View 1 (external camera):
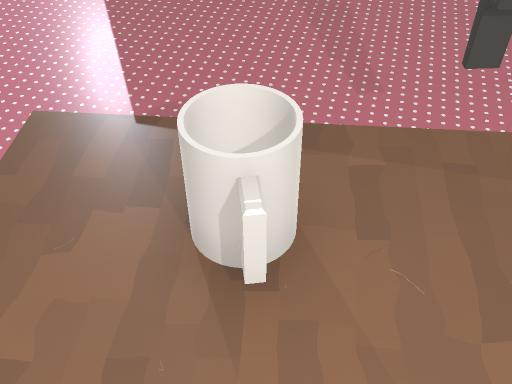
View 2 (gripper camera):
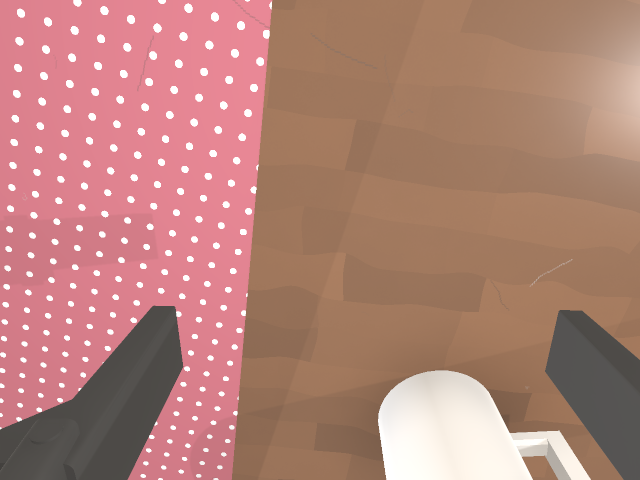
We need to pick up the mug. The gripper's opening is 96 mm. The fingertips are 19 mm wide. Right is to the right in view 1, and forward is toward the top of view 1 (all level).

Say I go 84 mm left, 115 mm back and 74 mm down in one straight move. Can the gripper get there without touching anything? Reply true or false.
false
